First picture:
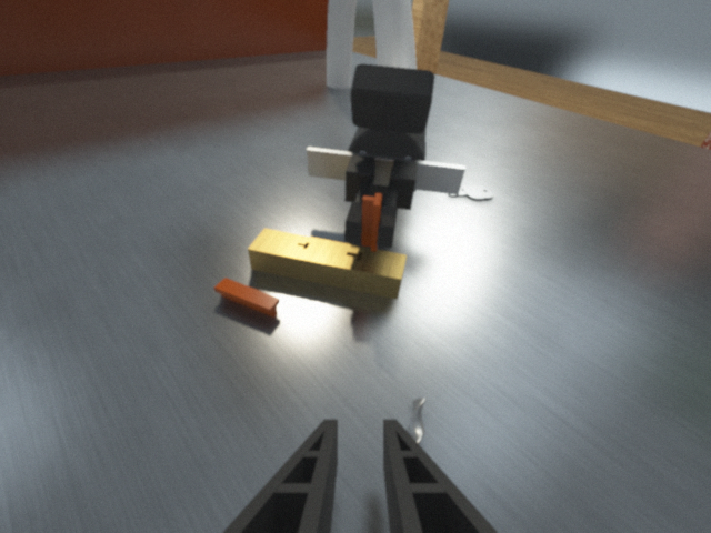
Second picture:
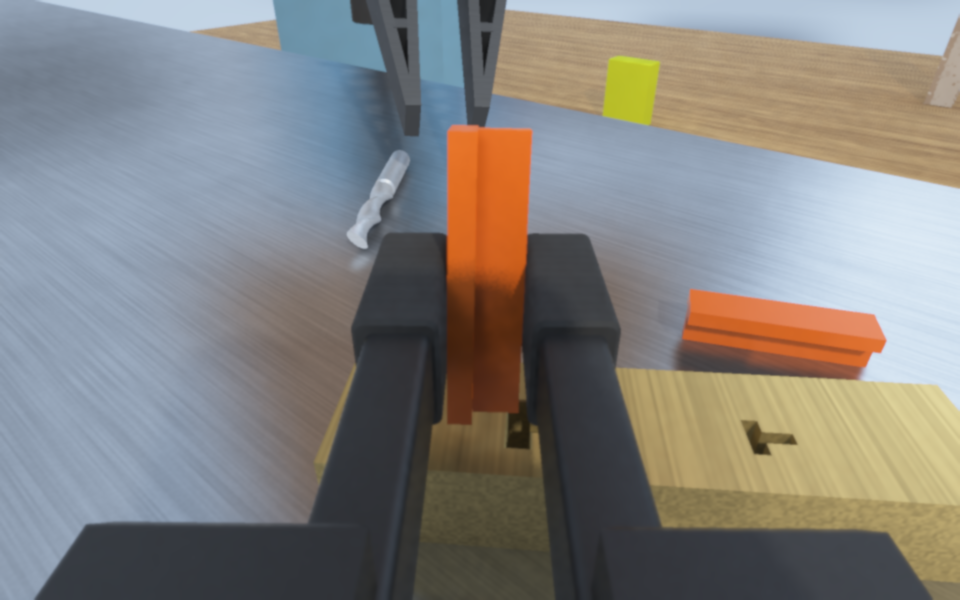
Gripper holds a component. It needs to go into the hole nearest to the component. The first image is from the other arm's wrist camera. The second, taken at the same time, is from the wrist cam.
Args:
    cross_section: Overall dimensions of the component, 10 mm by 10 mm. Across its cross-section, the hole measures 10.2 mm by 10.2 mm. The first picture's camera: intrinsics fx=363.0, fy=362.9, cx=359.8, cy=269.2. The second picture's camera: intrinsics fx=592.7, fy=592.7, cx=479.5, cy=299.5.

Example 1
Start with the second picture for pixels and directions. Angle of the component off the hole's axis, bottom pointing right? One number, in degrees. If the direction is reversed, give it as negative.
0
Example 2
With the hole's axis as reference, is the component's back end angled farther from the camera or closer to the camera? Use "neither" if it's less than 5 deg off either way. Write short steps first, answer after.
If it were straight, the component would be seen about 47° from end-on
It's seen about 60° from end-on
Its back end leans 60 - 47 = 13° farther from the camera, so its bottom points closer to the camera
Answer: farther
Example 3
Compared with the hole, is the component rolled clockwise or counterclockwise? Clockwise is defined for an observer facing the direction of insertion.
counterclockwise
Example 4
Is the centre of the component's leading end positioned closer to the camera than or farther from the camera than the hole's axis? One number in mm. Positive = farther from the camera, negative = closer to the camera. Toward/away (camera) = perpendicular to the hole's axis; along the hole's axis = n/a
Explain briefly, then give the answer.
The second picture: bottom at (483, 406), hole at (540, 424)
The first picture: bottom at (369, 245), hole at (354, 254)
Let g be the gap along the axis, d the offset away from the second picture's camera, and s the offset to the right in the second picture
s ≈ -8.7 mm
In the second picture it looks 1.7 mm out along the axis: 0.71 g + 0.7 d + 0.04 s = 1.7
In the first picture it looks 7.0 mm out along the axis: 0.79 g - 0.6 d + 0.11 s = 7.0
Solving: g = 6.9 mm, d = -4.1 mm
Answer: -4.1
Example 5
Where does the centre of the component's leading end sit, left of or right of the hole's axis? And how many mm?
left, 8.7 mm
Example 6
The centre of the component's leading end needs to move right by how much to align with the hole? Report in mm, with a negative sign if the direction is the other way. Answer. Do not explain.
+8.7
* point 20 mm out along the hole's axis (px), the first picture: (356, 229)
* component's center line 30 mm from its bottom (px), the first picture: (371, 210)
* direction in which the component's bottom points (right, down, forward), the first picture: [-0.01, 0.61, 0.79]
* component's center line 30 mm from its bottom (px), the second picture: (488, 201)
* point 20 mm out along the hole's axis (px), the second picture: (547, 319)
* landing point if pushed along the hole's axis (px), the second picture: (483, 440)
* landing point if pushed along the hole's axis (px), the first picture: (368, 253)
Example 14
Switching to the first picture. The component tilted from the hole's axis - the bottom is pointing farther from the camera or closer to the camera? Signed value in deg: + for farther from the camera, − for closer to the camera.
+13
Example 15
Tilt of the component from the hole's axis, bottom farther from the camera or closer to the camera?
farther
